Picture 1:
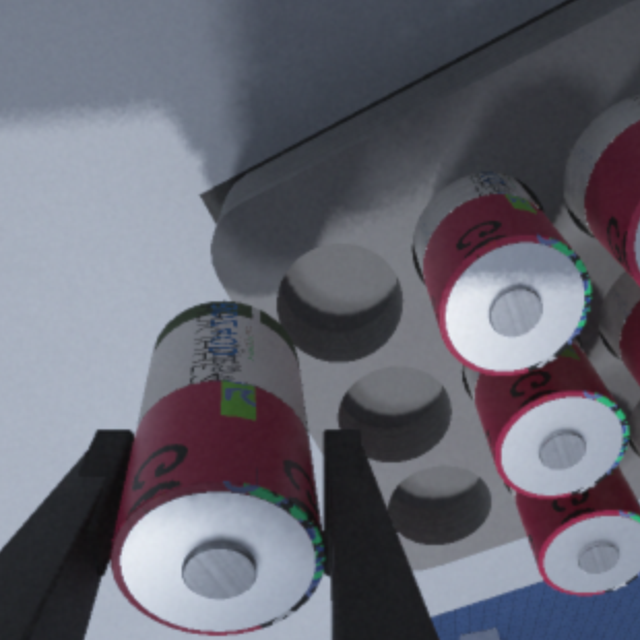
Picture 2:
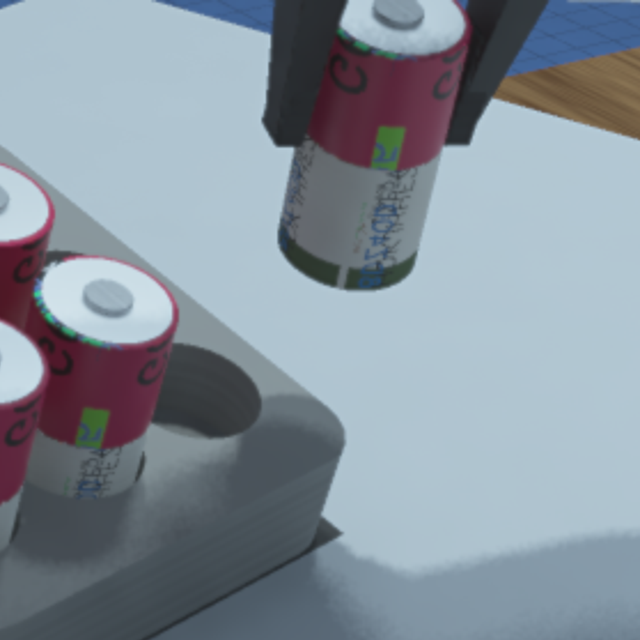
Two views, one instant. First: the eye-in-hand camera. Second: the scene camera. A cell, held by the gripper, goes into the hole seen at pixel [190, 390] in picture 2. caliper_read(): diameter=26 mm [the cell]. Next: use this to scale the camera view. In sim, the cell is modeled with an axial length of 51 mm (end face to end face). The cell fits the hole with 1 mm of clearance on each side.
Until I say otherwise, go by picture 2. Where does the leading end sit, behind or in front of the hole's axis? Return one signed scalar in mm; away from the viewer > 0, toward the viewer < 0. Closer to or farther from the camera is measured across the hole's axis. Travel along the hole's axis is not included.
7

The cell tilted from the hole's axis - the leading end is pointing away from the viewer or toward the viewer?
Away

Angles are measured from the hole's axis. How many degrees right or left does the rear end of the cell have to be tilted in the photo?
4.4° right.
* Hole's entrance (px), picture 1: (339, 306)
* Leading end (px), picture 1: (225, 369)
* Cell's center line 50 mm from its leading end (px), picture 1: (219, 567)
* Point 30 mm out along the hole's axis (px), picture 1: (343, 372)
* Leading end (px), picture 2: (346, 248)
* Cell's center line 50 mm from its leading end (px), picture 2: (397, 14)
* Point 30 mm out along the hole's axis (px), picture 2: (226, 263)
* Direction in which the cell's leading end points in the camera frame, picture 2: [-0.17, 0.66, 0.73]
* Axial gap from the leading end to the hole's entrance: 36 mm
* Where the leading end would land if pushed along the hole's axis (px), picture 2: (298, 399)
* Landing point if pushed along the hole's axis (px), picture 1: (243, 289)
